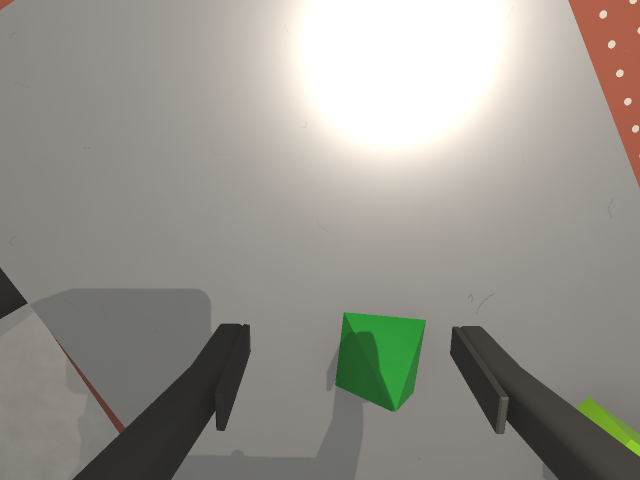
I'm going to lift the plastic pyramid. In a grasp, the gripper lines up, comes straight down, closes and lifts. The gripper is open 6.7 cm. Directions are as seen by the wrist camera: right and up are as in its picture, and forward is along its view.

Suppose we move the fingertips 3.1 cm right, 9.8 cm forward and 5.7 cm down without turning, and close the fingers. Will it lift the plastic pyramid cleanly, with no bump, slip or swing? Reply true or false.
true

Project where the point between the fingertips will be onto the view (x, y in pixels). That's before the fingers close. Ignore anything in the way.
(392, 398)
